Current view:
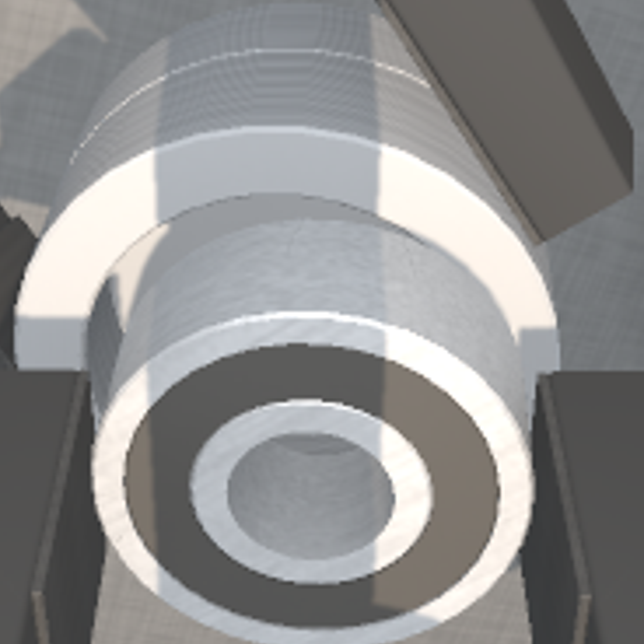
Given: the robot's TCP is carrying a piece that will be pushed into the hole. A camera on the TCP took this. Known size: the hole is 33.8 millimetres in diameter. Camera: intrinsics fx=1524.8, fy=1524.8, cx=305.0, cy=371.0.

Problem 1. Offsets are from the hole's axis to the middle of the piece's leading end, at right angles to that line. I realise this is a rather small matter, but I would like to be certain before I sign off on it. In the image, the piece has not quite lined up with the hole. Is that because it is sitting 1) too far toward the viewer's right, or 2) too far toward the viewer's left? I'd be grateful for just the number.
1
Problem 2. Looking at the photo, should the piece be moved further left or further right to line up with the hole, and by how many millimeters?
Further left, 3.1 mm
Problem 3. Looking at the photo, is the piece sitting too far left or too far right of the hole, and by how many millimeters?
Too far right, 3.1 mm
